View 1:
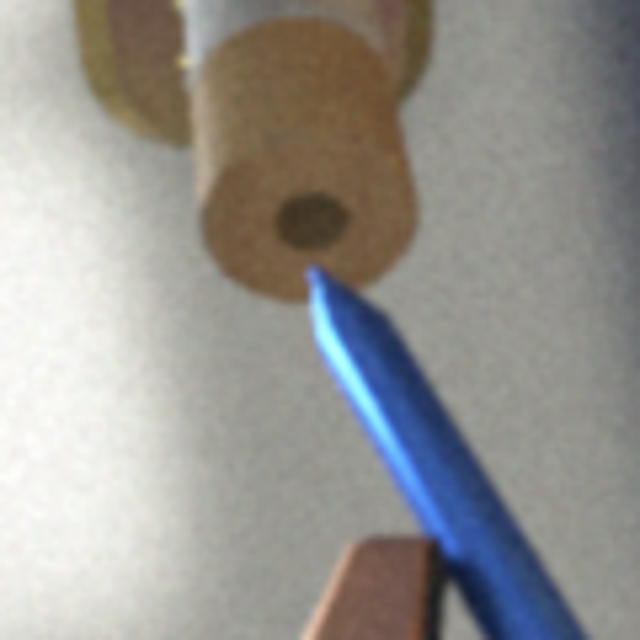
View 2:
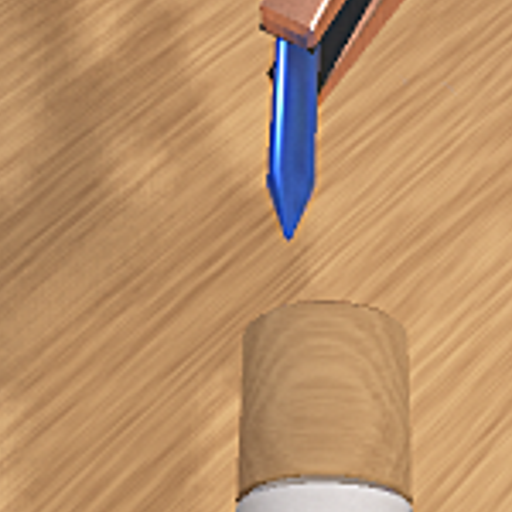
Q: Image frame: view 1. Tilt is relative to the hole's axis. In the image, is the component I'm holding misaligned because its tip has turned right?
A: No
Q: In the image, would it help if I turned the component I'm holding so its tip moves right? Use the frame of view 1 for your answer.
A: Yes
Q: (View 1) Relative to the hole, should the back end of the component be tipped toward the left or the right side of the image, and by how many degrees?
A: Toward the left side, 14 degrees
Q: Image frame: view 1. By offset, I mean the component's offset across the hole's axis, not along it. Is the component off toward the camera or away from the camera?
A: toward the camera
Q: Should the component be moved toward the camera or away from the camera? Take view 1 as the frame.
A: away from the camera
